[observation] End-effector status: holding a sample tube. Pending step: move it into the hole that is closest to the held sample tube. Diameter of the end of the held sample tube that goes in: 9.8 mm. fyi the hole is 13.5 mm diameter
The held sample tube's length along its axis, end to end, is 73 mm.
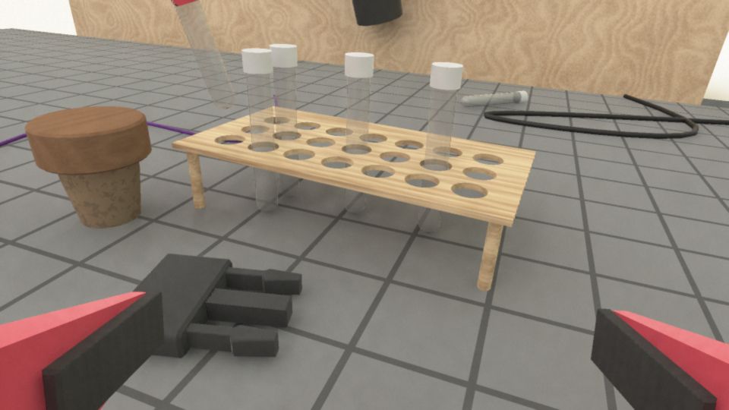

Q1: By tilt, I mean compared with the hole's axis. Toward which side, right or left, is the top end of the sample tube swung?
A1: left
